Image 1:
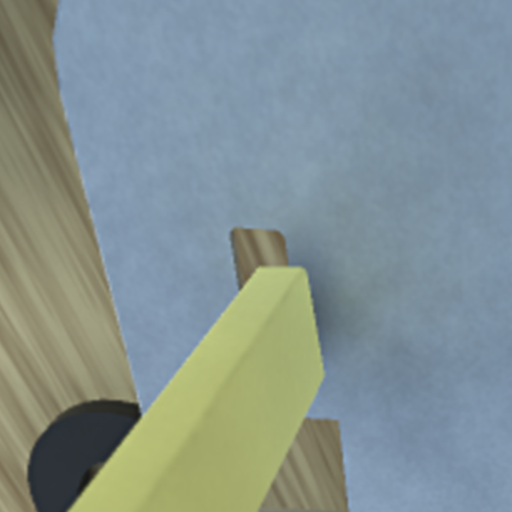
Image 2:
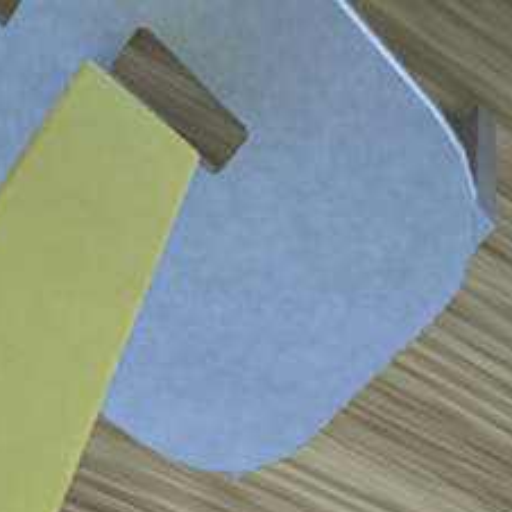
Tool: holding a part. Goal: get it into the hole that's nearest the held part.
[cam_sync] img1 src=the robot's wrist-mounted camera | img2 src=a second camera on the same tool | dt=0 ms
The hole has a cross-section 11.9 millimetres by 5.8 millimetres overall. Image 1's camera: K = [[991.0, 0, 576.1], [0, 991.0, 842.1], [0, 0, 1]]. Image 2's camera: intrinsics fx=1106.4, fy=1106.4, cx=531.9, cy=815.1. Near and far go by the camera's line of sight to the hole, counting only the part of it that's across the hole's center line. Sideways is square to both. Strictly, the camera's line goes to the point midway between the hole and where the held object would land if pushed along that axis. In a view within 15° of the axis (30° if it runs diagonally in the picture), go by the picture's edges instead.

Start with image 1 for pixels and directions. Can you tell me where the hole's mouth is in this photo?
(265, 290)
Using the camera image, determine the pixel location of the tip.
(291, 325)
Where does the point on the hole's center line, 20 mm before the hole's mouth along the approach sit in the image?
(220, 361)
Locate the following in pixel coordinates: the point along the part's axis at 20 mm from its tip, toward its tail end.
(246, 399)
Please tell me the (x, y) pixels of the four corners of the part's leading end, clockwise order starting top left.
(255, 267), (305, 267), (325, 380), (278, 380)
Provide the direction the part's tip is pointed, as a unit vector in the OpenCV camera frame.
[0.01, -0.71, 0.70]
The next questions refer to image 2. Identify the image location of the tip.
(131, 131)
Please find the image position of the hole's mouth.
(179, 104)
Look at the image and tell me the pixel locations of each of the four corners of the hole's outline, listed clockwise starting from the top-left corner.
(141, 22), (251, 133), (214, 178), (105, 73)
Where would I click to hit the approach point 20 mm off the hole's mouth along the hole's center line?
(134, 189)
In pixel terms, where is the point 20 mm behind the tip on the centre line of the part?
(82, 223)
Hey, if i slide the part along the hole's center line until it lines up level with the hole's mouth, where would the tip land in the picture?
(140, 114)
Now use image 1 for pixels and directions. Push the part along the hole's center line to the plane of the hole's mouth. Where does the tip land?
(299, 311)
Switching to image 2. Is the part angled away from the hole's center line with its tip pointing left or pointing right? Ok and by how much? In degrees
1° left
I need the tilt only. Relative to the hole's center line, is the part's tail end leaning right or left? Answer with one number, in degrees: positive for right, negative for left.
1
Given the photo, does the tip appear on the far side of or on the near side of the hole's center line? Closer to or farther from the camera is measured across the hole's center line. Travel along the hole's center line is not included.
far side
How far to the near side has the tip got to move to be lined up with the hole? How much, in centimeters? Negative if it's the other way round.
0.32
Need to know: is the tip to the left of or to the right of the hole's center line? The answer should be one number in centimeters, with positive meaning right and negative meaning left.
-0.23
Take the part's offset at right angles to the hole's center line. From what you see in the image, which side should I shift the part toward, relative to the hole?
The right
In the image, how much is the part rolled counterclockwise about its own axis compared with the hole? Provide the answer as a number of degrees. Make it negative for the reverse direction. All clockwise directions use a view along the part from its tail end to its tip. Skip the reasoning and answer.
3
